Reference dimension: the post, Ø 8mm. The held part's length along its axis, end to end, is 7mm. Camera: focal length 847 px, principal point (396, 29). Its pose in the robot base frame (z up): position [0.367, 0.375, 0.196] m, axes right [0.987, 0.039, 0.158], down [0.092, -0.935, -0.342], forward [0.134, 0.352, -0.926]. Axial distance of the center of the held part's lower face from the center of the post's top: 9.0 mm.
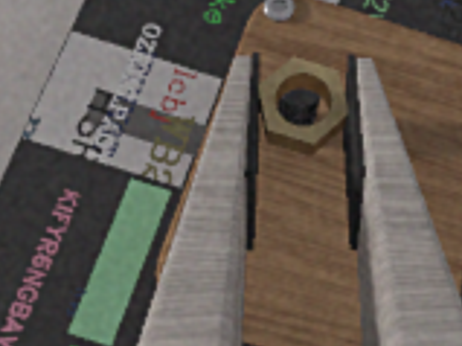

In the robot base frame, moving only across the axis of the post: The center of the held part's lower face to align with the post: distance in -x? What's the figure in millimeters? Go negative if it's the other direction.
0.1
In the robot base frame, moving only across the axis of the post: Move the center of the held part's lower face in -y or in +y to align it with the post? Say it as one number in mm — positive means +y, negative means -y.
7.5
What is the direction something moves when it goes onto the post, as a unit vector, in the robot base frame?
[0.00, 0.00, -1.00]
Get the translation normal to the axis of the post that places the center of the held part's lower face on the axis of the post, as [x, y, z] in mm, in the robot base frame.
[-0.1, 7.5, 0.0]
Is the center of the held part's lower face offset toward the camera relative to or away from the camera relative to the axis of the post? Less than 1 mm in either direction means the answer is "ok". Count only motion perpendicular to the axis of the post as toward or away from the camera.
toward
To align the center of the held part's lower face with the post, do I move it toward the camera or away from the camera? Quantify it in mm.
7.4 mm away
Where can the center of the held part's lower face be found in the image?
(301, 114)
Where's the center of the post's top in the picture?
(301, 85)
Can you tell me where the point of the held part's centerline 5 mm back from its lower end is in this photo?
(302, 103)
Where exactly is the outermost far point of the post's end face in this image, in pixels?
(305, 65)
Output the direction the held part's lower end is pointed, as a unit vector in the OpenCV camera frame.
[-0.15, 0.43, 0.89]
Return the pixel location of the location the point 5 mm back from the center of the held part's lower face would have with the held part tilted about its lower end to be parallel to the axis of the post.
(303, 106)
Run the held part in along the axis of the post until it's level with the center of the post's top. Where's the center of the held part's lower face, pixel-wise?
(298, 127)
